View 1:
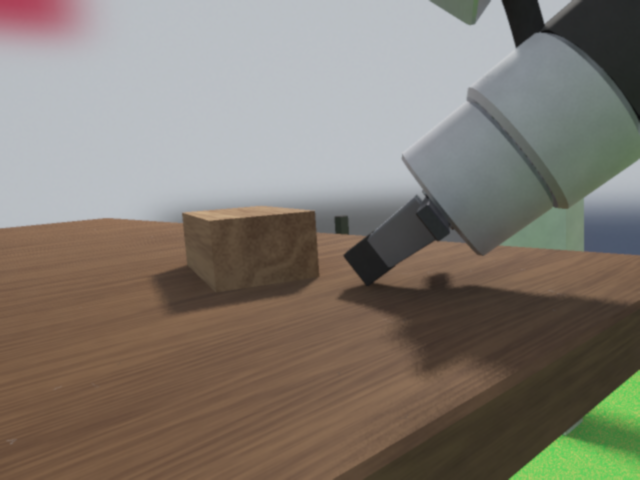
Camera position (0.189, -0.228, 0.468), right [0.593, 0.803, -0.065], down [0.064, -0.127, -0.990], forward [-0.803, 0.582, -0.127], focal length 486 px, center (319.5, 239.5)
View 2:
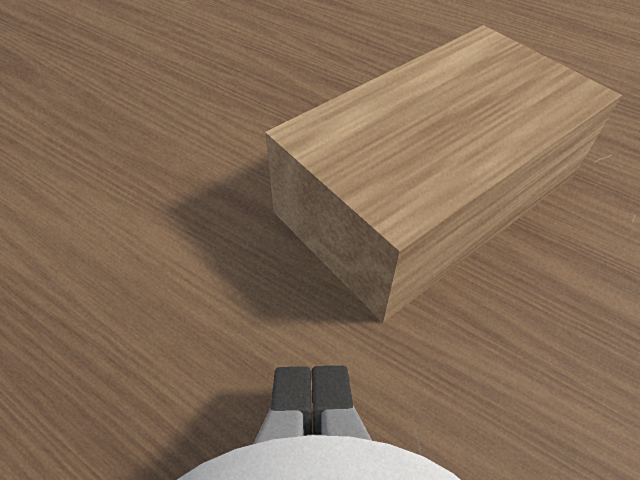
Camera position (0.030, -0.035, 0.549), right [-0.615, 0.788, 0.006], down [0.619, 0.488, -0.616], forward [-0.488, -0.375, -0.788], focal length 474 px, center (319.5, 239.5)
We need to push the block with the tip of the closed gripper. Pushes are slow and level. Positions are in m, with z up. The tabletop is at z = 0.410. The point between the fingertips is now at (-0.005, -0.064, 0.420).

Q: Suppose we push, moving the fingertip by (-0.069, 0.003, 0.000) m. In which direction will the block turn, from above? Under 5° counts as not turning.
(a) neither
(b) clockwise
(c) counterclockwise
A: c
